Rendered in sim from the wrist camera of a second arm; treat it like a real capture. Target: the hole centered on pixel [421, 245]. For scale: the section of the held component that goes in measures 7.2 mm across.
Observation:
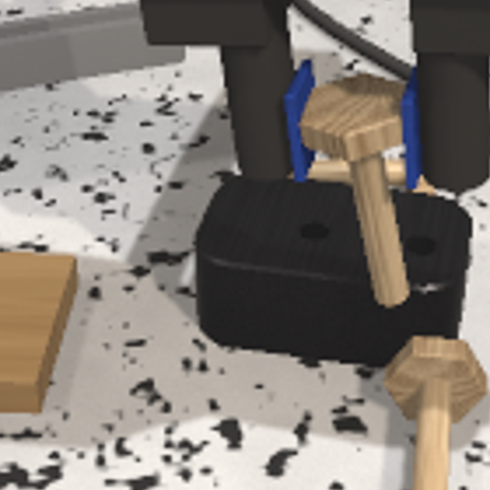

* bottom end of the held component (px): (392, 294)
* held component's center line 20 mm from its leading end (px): (377, 221)
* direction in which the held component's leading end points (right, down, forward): [0.13, 0.69, 0.71]
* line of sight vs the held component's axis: 48.8°
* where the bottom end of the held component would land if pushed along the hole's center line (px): (391, 303)
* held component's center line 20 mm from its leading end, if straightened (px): (397, 216)
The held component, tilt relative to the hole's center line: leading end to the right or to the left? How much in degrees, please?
right, 11.3°
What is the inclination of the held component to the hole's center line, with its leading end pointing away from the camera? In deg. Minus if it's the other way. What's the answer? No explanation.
4.7
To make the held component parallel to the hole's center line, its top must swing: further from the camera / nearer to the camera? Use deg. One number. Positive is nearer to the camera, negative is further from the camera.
-4.7
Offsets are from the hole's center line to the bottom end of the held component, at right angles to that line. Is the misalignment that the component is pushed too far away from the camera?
No
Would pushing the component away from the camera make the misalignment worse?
No
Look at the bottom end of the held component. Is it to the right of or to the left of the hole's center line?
left
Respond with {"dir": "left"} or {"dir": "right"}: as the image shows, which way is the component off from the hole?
{"dir": "left"}
